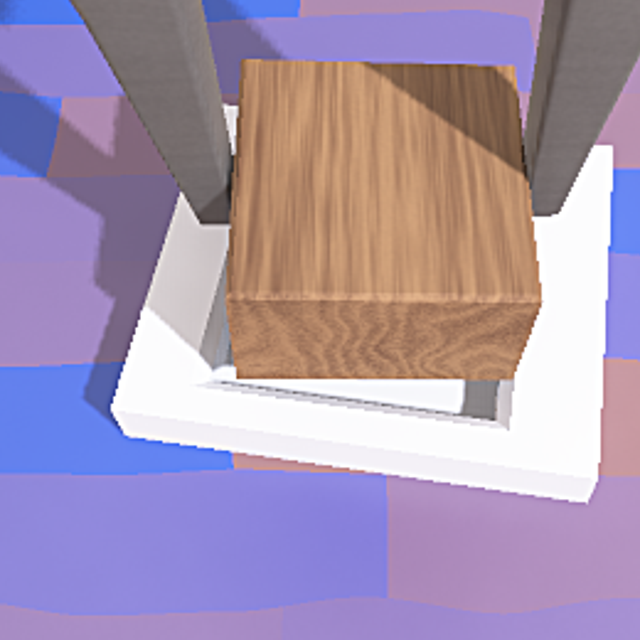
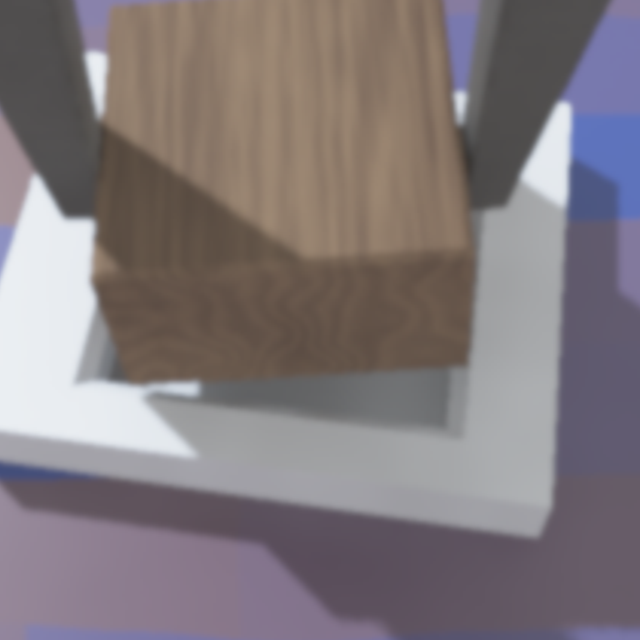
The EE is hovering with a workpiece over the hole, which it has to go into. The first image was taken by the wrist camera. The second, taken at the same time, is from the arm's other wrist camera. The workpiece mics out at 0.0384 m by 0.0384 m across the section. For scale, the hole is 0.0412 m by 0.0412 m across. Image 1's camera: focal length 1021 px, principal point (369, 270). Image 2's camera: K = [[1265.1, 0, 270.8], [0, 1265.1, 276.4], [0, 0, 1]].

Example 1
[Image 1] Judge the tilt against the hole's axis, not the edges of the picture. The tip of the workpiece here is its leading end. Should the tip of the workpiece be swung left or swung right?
It should be swung right.

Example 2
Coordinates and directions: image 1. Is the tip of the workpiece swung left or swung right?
It's swung left.

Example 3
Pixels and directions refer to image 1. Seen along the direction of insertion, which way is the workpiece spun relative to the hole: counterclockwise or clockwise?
It's spun counterclockwise.

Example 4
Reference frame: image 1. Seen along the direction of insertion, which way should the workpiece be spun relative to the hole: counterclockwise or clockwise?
It should be spun clockwise.
